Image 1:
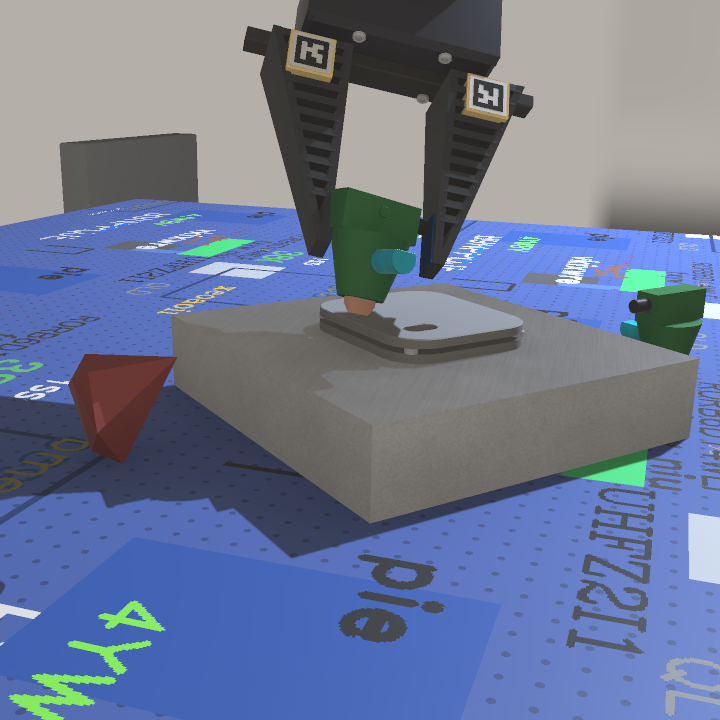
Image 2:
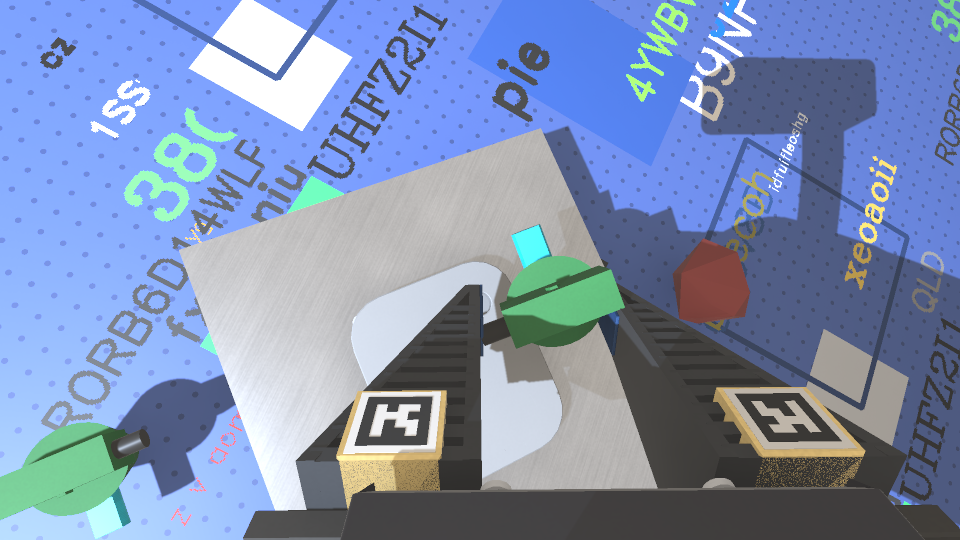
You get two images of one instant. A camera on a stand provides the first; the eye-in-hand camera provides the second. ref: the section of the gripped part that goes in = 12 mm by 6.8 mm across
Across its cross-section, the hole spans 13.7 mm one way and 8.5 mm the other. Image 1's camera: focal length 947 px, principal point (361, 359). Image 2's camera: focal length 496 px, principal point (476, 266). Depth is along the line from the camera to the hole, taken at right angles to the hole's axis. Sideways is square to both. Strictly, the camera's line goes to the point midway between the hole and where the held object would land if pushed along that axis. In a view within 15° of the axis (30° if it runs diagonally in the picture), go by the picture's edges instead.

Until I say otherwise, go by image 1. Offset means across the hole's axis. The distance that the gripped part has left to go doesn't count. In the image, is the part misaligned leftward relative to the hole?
Yes
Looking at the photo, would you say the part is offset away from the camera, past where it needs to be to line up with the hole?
No
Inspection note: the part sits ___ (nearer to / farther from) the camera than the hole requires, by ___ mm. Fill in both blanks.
Nearer to, 10 mm
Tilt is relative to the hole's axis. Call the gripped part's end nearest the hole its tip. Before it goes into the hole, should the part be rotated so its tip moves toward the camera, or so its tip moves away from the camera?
It should be rotated so its tip moves away from the camera.
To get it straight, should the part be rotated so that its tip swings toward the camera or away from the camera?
Away from the camera
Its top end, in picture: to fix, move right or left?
left
